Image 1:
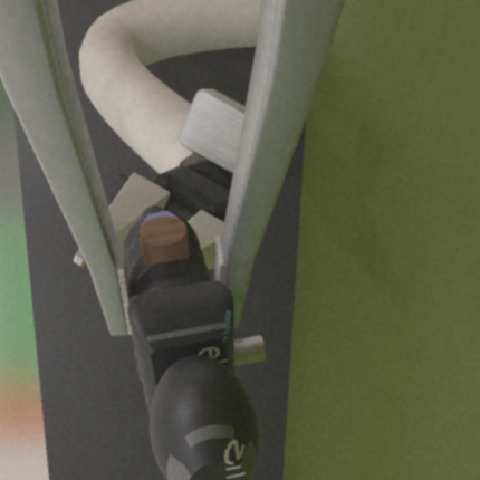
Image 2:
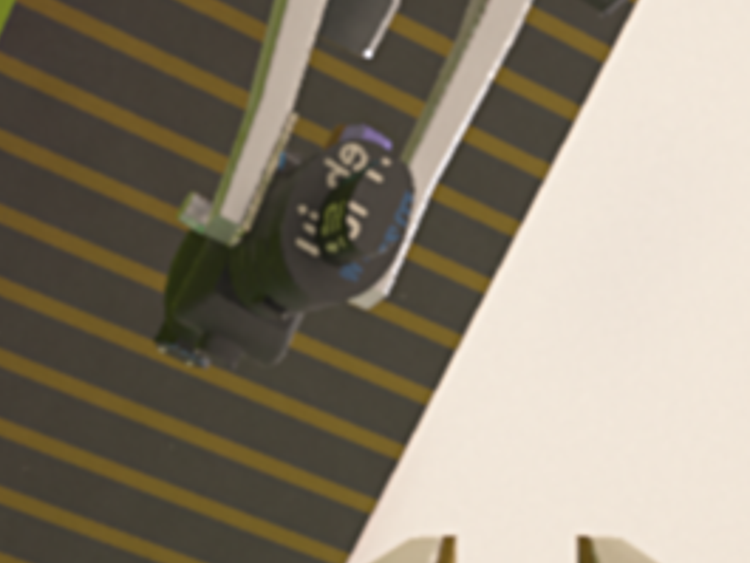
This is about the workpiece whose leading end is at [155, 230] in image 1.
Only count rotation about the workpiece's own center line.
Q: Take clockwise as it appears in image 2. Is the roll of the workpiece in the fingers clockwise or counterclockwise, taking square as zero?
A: clockwise
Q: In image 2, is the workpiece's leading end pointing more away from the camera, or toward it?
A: toward
